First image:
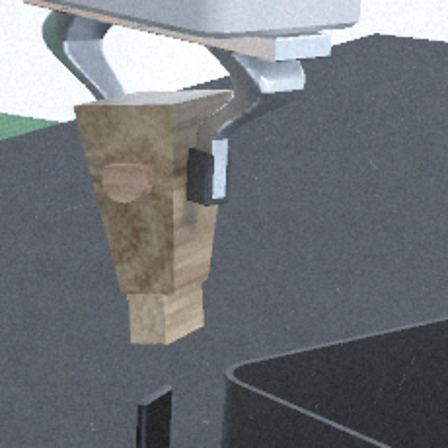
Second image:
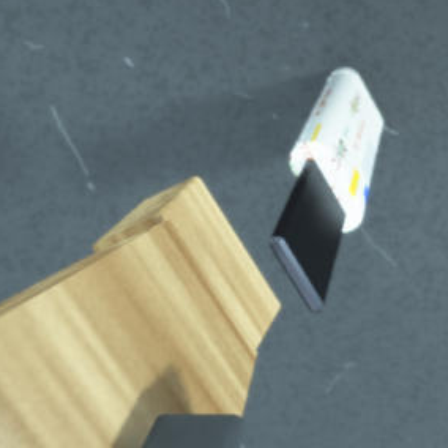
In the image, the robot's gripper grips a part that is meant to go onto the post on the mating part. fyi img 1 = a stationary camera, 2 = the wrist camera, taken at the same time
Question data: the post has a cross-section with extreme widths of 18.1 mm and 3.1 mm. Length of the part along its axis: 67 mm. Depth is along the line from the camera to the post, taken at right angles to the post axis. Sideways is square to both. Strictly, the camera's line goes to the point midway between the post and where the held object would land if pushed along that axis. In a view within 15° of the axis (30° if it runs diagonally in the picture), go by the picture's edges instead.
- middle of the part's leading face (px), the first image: (167, 334)
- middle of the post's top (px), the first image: (155, 393)
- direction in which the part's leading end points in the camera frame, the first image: [0.05, 0.98, 0.21]
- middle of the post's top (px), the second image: (295, 277)
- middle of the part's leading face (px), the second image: (213, 254)
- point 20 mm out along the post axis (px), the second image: (271, 348)
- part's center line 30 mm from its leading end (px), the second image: (106, 383)
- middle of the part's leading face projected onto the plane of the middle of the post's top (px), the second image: (233, 218)
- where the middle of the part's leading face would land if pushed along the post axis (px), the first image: (166, 374)
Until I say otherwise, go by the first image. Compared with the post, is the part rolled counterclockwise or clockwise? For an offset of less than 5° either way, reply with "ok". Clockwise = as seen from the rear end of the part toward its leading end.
ok
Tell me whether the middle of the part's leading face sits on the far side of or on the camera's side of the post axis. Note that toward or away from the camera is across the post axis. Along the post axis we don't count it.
far side
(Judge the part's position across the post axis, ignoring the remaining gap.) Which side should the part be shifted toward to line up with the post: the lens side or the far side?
the lens side
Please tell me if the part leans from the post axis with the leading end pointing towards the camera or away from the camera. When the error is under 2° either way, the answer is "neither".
towards
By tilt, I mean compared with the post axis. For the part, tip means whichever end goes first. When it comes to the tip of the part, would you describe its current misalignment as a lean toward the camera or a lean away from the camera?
Toward
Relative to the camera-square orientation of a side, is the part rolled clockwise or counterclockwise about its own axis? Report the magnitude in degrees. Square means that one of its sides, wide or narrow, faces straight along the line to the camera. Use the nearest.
clockwise, 24°
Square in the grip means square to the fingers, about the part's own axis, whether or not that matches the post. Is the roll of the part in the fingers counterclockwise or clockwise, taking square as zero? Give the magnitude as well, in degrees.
counterclockwise, 28°
